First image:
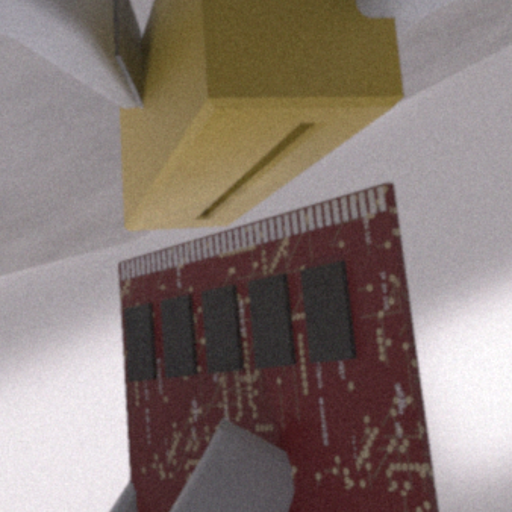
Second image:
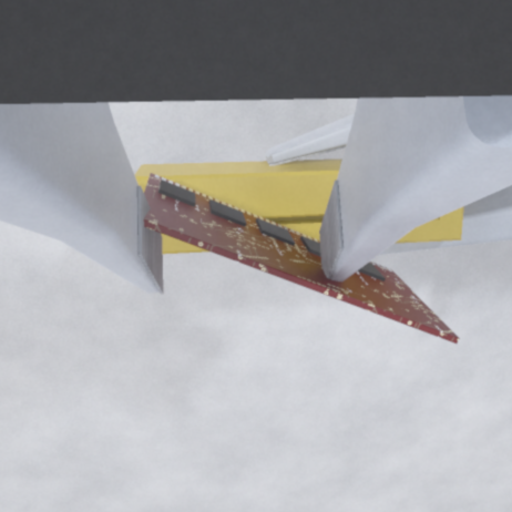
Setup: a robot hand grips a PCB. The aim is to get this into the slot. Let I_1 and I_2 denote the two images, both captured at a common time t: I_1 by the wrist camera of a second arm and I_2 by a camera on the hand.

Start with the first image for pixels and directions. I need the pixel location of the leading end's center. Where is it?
(231, 229)

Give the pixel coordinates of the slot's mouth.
(244, 183)

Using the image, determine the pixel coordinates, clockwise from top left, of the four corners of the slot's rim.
(198, 218), (301, 126), (318, 126), (209, 217)

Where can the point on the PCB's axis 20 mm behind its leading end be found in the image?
(241, 343)

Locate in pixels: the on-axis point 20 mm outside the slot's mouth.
(253, 304)

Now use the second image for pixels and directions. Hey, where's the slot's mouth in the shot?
(315, 219)

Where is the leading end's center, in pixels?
(277, 226)

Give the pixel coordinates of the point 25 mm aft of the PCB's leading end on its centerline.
(289, 247)

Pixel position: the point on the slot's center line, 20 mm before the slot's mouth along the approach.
(326, 234)

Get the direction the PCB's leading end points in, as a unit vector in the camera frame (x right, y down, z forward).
[-0.17, -0.36, 0.92]

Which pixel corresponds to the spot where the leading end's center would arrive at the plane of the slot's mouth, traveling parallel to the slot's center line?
(275, 221)

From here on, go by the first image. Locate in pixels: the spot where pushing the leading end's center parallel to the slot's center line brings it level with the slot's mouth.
(229, 196)

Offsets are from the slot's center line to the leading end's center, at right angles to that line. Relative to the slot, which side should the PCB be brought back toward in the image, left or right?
Right

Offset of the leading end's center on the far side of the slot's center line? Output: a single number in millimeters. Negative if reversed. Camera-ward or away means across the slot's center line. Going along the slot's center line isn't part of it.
12.4

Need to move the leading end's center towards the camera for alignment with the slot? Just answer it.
yes

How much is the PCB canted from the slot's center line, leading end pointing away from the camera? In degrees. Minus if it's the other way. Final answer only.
1

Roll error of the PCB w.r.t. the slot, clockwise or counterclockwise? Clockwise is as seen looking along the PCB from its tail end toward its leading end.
clockwise

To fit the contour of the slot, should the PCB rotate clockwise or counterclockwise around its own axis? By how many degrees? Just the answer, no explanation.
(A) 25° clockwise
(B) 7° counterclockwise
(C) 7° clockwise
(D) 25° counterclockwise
D

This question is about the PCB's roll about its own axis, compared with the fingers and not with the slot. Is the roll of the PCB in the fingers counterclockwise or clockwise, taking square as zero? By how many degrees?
25° clockwise
